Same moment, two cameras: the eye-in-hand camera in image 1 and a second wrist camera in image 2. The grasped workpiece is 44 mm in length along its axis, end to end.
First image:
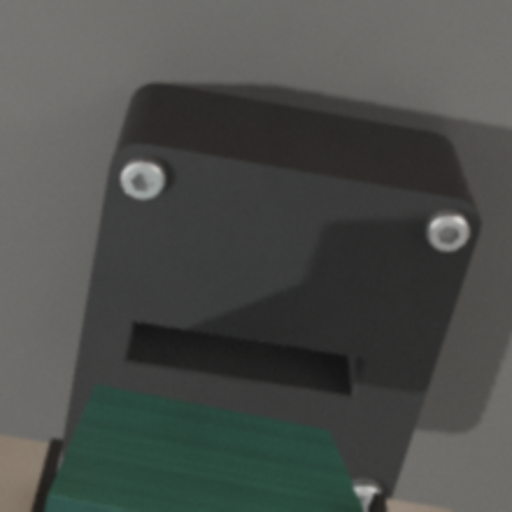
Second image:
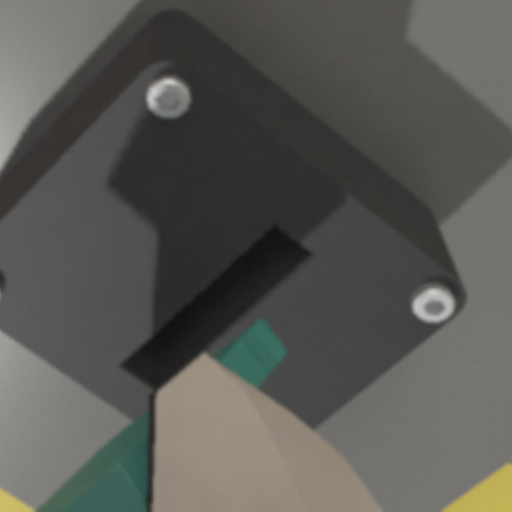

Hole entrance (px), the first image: (245, 361)
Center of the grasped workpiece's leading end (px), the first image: (208, 427)
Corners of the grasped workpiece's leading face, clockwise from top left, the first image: (95, 383), (328, 429), (321, 470), (85, 424)
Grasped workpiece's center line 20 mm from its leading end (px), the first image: (209, 475)
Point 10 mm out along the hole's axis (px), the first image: (243, 409)
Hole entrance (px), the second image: (213, 312)
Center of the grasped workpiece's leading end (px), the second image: (193, 398)
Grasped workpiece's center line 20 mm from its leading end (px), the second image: (131, 464)
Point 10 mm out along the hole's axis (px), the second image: (214, 357)
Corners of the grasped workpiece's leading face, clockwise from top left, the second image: (106, 442), (262, 316), (288, 350), (128, 475)
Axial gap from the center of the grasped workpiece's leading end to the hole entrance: 14 mm
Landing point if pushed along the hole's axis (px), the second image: (193, 331)
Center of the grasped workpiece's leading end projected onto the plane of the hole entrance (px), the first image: (213, 357)
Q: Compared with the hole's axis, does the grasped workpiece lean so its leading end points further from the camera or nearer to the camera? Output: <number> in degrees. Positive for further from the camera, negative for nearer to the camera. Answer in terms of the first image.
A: +31
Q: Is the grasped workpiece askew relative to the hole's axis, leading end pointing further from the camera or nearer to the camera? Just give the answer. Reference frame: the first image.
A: Further
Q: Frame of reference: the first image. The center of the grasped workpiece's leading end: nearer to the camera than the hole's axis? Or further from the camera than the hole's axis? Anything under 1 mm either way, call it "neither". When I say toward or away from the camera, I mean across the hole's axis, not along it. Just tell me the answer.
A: neither
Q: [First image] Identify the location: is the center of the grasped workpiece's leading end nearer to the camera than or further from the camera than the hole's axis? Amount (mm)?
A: 1 mm nearer
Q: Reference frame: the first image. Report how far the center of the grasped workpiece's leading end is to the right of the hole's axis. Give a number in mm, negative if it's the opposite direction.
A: -5
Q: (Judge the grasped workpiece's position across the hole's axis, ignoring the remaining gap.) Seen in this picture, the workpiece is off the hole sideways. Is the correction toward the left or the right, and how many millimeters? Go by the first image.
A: Toward the right, 5 mm
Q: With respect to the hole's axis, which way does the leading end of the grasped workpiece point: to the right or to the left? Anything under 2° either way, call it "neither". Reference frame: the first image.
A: Left
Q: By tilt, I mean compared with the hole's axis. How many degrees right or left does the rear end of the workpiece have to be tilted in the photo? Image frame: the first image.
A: 3° left.
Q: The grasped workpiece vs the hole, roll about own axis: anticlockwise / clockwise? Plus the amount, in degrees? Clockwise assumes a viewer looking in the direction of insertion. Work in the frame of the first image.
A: 1° clockwise
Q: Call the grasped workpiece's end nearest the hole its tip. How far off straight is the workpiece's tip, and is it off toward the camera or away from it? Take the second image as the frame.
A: 20°, away from the camera
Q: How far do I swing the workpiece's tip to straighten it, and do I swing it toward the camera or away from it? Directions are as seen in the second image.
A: 20°, toward the camera
